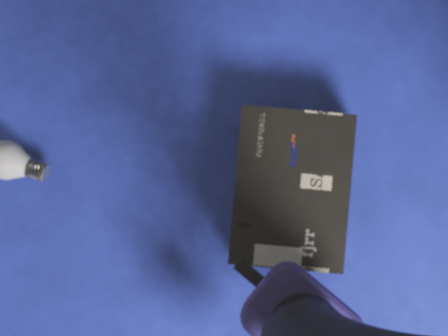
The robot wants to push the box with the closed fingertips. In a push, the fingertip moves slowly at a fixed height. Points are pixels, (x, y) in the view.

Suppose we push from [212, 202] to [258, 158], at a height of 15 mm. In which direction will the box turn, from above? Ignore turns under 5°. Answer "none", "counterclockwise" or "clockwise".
clockwise
